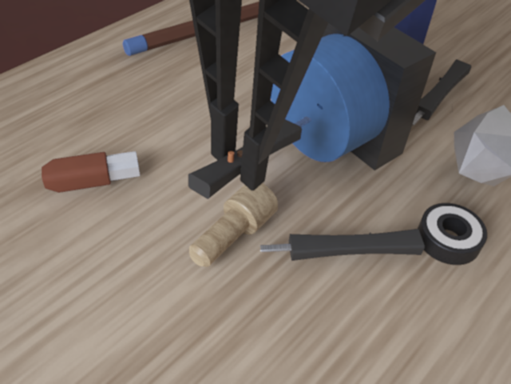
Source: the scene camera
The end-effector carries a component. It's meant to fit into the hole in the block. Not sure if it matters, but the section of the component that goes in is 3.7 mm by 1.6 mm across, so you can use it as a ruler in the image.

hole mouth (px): [319, 106]
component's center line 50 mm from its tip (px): [239, 160]
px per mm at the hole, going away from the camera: 1.3
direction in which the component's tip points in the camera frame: [0.63, -0.43, 0.65]
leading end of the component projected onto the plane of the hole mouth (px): [324, 110]

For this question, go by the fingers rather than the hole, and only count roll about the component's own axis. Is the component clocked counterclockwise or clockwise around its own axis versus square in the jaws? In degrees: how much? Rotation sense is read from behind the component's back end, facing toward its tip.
Hard to tell from this view: somewhere between 8.0 degrees clockwise and 42.0 degrees counterclockwise. I'd look again from closer, or from another side.

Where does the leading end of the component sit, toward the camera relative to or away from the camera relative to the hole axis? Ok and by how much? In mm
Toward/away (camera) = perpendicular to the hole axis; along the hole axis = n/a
toward, 1.6 mm

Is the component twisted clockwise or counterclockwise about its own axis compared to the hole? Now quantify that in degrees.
Hard to tell from this view: probably between 1.0 degrees clockwise and 50.0 degrees counterclockwise. I'd look again from closer, or from another side.

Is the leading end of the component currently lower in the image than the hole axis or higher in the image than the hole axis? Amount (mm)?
lower, 2.6 mm

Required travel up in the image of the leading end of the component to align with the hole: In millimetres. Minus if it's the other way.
2.6

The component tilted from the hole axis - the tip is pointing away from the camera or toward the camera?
away

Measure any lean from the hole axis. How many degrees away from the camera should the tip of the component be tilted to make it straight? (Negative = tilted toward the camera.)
-14.2°
